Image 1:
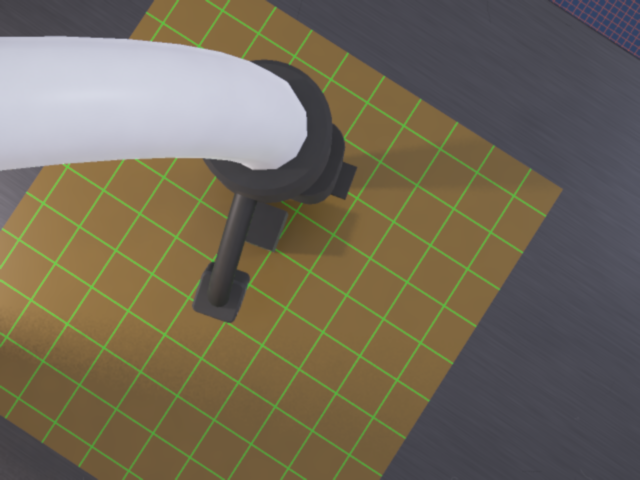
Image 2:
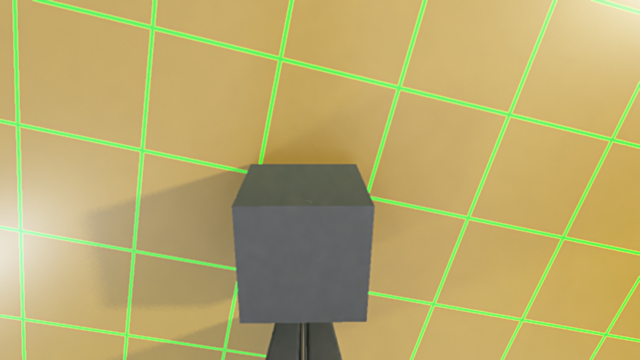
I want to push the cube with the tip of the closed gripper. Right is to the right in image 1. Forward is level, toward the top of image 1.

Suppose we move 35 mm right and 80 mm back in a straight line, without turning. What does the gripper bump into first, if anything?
The cube
